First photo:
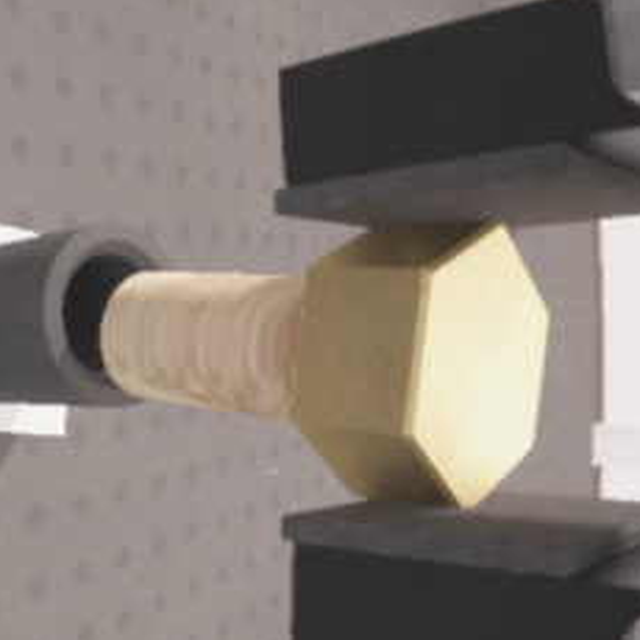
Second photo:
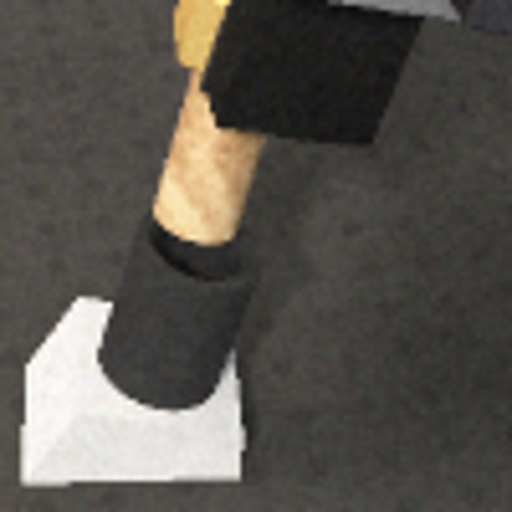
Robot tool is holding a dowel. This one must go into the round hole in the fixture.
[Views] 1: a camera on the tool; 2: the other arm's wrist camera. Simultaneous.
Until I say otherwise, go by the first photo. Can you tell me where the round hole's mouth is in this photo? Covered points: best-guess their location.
[118, 314]

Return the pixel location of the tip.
[149, 334]

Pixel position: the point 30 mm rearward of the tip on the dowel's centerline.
[410, 360]

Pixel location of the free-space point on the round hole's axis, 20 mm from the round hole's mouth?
[273, 301]

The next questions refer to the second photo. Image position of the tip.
[195, 218]

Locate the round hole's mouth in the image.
[200, 245]

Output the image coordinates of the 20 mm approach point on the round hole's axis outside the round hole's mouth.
[240, 132]

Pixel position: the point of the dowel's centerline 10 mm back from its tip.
[213, 158]

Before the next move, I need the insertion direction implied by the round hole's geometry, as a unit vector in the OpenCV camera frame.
[-0.28, 0.83, 0.49]

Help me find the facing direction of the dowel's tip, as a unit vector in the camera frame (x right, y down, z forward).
[-0.26, 0.88, 0.40]

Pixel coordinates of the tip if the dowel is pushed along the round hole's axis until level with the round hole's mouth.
[189, 234]

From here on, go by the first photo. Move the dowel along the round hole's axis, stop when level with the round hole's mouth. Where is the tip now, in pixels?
[128, 335]

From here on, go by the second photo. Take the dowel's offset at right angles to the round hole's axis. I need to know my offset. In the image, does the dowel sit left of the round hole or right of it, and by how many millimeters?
Left of it, 1.9 mm

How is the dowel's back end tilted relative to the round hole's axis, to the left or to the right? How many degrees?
Left, 2.1°

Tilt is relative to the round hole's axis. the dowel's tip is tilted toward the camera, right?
yes

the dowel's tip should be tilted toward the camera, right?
no

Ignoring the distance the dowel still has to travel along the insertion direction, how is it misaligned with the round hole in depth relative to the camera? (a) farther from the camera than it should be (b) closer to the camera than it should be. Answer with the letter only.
a

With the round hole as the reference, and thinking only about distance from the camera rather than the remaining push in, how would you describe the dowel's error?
Further from the camera than the target

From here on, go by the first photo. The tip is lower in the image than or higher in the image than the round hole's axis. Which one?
Lower
